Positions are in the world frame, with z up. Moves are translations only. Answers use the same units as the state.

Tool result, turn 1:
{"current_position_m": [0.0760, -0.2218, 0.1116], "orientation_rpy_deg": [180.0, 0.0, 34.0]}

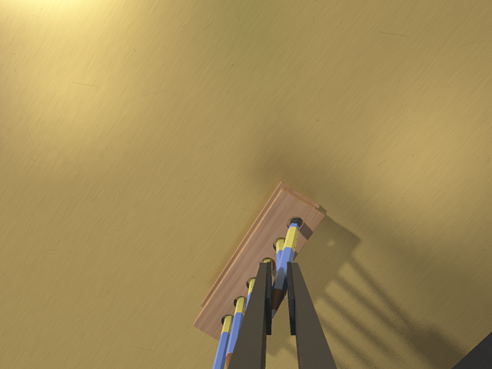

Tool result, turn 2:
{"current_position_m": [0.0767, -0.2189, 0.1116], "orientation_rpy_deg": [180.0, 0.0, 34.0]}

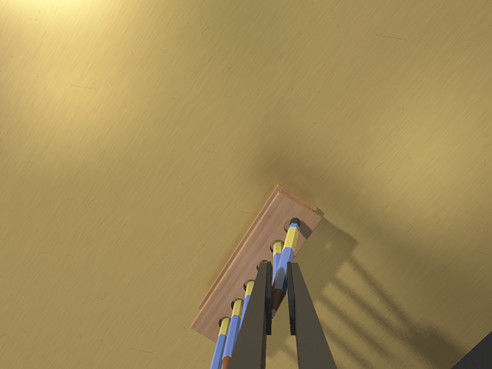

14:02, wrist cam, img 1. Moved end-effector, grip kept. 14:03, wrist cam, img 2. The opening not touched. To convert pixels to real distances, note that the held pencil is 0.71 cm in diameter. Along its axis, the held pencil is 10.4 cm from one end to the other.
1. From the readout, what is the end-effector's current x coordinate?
0.0767
